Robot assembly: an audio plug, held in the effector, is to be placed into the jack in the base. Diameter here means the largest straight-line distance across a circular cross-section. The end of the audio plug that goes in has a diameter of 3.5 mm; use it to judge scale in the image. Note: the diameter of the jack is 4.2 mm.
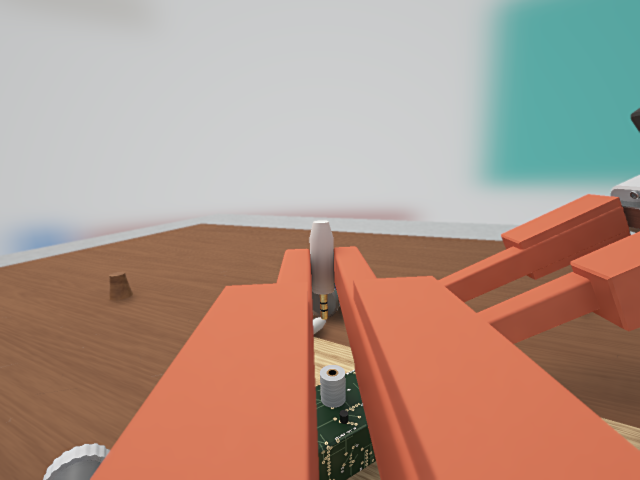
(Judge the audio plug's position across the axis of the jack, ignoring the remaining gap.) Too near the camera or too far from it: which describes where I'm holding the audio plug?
Too near the camera.

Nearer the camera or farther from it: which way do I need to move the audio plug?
Farther from it.

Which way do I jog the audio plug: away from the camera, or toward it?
away

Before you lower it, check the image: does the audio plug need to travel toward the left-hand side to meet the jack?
No
